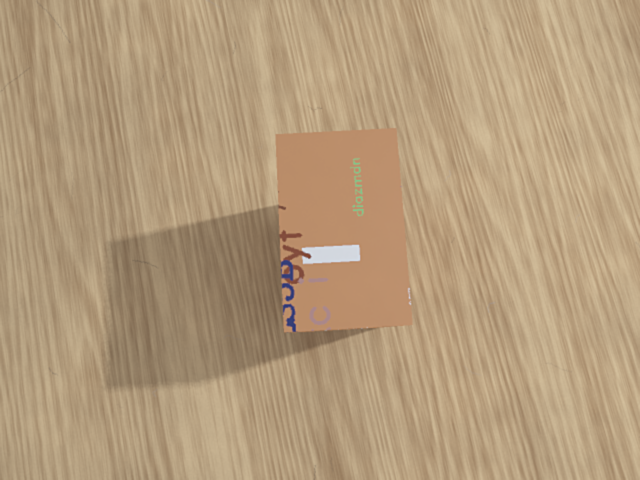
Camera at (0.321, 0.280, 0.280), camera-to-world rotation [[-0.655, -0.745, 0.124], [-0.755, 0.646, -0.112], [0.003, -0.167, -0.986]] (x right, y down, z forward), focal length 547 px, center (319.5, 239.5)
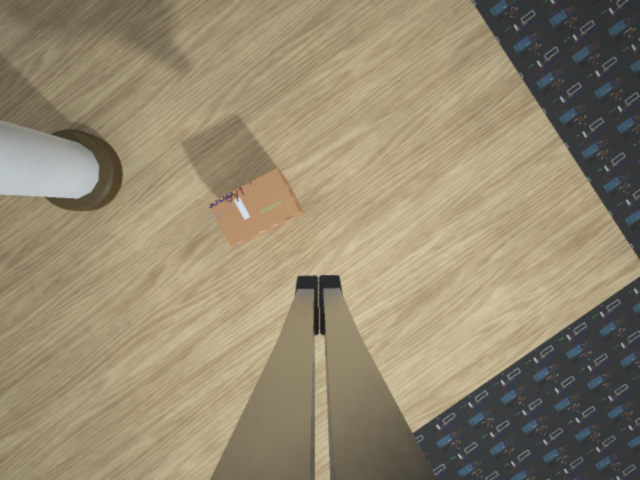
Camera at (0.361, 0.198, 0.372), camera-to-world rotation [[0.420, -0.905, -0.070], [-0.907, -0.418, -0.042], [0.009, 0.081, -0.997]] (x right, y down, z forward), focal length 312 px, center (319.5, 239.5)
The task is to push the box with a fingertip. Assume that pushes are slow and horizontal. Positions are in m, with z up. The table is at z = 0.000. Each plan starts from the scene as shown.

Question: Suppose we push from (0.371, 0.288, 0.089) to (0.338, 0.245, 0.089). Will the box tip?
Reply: Yes.

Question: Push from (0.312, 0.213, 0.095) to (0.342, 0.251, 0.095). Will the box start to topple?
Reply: Yes.

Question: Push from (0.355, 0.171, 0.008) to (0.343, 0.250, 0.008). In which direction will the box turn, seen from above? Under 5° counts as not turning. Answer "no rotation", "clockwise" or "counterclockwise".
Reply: counterclockwise
